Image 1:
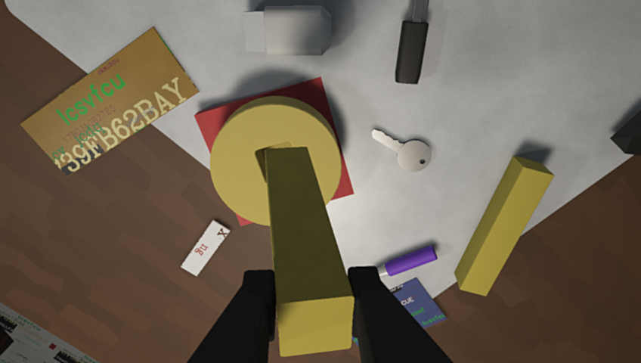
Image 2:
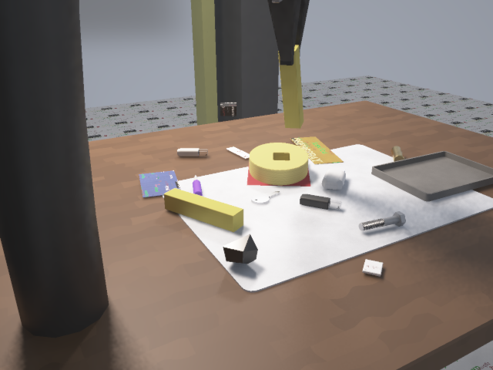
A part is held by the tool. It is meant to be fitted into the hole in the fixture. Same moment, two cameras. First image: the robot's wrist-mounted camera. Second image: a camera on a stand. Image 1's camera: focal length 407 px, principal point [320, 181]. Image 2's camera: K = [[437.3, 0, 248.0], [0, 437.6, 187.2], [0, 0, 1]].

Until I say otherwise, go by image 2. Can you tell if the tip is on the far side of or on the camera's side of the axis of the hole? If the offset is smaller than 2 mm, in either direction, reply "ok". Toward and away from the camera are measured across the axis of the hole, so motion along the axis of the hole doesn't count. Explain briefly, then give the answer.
Image 2: tip at [294, 124], hole at [281, 156]
Image 1: tip at [286, 166], hole at [278, 162]
Let g be the gap along the axis, d the offset away from image 2's camera, and s the offset to the right in image 2
s ≈ 16.7 mm
In image 2 it looks 45.6 mm out along the axis: 0.89 g + 0.46 d - 0.01 s = 45.6
In image 1 it looks 5.0 mm across the axis (right is positive): -0.92 d - 0.39 s = 5.0
Solving: g = 57.9 mm, d = -12.5 mm
Answer: camera's side
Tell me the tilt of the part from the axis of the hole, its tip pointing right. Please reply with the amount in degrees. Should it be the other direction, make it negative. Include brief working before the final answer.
Tip at [294, 124]
50 mm back along its center line: [291, 91]
If it were straight, that would be at [296, 90]
The difference has a component of 4.3 px left
At about 0.74 px/mm, that's 4.3 / 0.74 = 5.8 mm
Its rear end leans asin(5.8 / 50) = 7° that way, so its tip points right
Answer: +7
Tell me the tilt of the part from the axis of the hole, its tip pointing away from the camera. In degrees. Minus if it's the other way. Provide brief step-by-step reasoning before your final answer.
If it were straight, the part would be seen about 67° from end-on
It's seen about 62° from end-on
Its rear end leans 67 - 62 = 5° towards the camera, so its tip points away from the camera
Answer: +5
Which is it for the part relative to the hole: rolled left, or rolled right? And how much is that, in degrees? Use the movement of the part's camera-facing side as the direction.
16° left
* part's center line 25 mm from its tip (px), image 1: [291, 189]
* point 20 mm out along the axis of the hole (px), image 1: [276, 173]
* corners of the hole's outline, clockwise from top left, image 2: [273, 152], [289, 152], [290, 160], [273, 160]
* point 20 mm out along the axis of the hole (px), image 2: [282, 144]
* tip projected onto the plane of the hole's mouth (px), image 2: [292, 160]
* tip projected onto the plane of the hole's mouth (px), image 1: [289, 135]
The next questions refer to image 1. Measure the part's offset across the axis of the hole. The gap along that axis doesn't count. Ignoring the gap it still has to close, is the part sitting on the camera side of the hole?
Yes
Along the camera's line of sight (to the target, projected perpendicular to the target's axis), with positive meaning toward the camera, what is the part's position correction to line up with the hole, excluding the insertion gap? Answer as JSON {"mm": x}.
{"mm": -20.2}
